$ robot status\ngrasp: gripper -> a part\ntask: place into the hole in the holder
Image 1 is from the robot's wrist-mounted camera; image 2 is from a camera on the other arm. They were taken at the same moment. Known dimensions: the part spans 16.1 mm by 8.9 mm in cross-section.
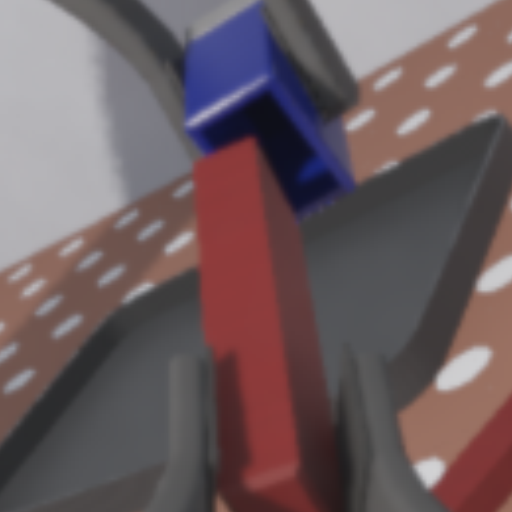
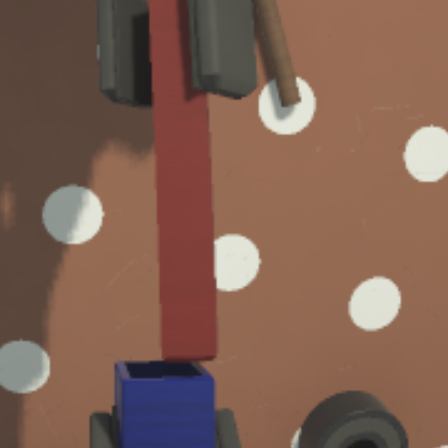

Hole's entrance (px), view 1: (271, 159)
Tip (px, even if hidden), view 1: (246, 191)
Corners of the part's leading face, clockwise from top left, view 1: (200, 161), (249, 141), (290, 219), (243, 238)
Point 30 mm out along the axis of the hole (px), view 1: (283, 282)
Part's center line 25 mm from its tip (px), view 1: (259, 301)
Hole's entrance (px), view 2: (161, 368)
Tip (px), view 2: (191, 358)
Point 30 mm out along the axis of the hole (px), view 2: (158, 190)
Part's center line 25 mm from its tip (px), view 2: (186, 211)
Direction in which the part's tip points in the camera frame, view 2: [0.02, 0.98, -0.21]
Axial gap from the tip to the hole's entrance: 1 mm
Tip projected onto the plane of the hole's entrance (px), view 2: (191, 366)
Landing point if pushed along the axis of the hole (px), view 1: (245, 185)
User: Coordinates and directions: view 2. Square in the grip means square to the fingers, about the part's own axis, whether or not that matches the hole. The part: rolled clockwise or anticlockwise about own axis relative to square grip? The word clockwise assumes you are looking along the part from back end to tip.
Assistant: Anticlockwise
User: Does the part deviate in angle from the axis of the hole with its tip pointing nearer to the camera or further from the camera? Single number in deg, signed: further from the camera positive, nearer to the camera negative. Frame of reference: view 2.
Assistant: -3
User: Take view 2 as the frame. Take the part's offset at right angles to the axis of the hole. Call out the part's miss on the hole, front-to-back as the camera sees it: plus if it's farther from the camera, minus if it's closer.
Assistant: +2 mm
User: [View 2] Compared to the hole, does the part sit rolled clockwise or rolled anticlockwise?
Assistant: Clockwise
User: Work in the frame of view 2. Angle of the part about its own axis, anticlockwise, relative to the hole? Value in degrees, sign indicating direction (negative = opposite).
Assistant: -10
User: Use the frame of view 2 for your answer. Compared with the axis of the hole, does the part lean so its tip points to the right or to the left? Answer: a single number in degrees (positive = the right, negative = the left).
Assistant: 1
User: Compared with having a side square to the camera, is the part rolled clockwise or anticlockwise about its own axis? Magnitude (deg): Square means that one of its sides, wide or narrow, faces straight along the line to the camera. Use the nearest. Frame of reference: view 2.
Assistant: 3° clockwise
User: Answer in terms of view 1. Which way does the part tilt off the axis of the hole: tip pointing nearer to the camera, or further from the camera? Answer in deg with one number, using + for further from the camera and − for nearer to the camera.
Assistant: -3
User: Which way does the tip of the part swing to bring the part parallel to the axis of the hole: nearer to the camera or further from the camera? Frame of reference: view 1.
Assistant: Further
